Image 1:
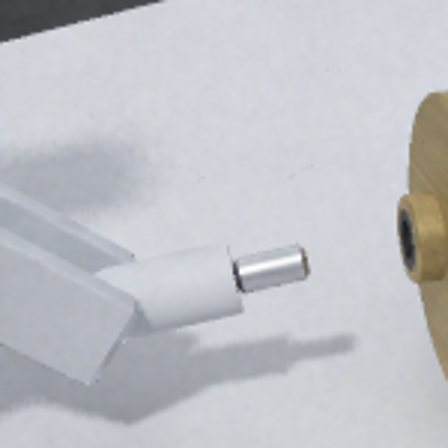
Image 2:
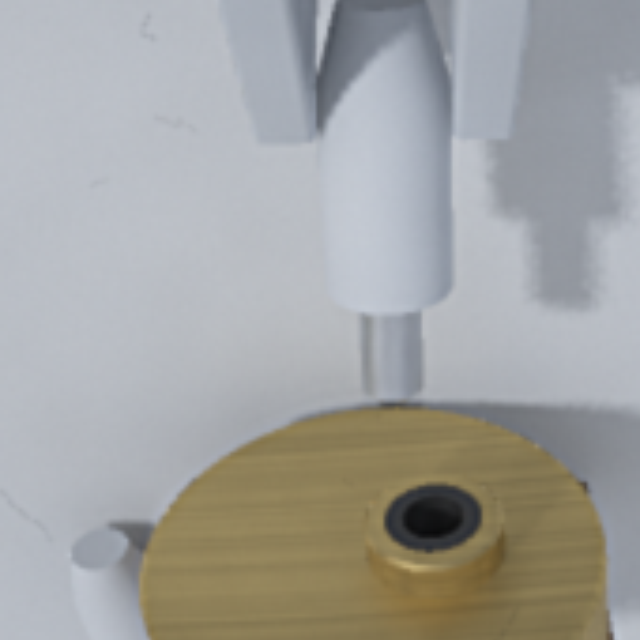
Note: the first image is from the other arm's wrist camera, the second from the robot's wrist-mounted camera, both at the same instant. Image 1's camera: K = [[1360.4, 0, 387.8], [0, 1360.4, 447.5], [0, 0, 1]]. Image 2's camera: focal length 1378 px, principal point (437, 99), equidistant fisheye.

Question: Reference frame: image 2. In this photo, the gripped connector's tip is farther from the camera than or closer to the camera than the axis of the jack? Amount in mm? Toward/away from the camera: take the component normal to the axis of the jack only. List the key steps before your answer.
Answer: Image 2: tip at (393, 392), jack at (433, 517)
Image 1: tip at (307, 260), jack at (407, 239)
Let g be the gap along the axis, d the offset away from image 2's camera, and s the offset to the right in image 2
s ≈ -2.3 mm
In image 2 it looks 11.6 mm out along the axis: 0.72 g + 0.7 d + 0.01 s = 11.6
In image 1 it looks 1.0 mm across the axis (down is positive): 0.94 d - 0.34 s = 1.0
Solving: g = 15.9 mm, d = 0.2 mm
Final answer: 0.2 mm farther

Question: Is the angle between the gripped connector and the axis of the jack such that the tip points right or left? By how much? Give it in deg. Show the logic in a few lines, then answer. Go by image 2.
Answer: Tip at (393, 392)
30 mm back along its center line: (382, 74)
If it were straight, that would be at (357, 93)
The difference has a component of 27.4 px right
At about 12.56 px/mm, that's 27.4 / 12.56 = 2.2 mm
Its rear end leans asin(2.2 / 30) = 4° that way, so its tip points left
Final answer: 4° left

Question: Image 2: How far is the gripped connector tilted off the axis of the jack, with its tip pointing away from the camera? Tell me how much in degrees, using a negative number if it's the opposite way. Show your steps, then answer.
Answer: If it were straight, the gripped connector would be seen about 51° from end-on
It's seen about 58° from end-on
Its rear end leans 58 - 51 = 7° farther from the camera, so its tip points closer to the camera
Final answer: -7
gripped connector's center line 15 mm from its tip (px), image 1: (208, 283)
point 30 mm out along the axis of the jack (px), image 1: (211, 267)
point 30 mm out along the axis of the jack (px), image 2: (404, 261)
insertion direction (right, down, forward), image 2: [0.08, 0.89, 0.45]
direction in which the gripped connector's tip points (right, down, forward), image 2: [0.01, 0.94, 0.34]
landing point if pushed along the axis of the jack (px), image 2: (409, 518)
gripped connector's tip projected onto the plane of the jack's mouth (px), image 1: (410, 246)

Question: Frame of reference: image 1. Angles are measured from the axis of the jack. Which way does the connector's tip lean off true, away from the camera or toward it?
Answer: Toward

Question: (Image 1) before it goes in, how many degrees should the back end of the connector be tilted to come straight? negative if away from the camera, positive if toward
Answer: +6°
